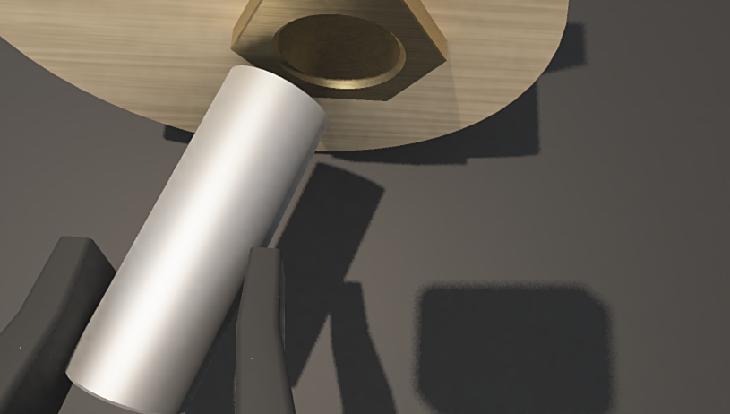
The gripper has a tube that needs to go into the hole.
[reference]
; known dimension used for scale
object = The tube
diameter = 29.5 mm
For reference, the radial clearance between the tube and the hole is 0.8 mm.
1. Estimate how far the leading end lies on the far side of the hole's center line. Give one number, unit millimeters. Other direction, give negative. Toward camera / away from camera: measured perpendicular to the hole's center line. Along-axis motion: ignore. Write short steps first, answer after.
Leading end at [279, 99], hole at [338, 56]
Gap along the axis ≈ 6.7 mm
Pushed straight in, it lands at [282, 77]
Its miss has a component of 28.5 px farther from the camera
Scale that way ≈ 1.93 px/mm
Offset = 28.5 / 1.93 = 14.8 mm
Final answer: +14.8

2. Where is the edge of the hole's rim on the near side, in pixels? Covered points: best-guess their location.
[345, 19]

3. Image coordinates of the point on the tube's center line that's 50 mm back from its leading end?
[192, 266]

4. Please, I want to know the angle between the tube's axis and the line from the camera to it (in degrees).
71 degrees

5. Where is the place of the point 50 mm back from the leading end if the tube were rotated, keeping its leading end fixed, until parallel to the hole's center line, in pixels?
[261, 282]
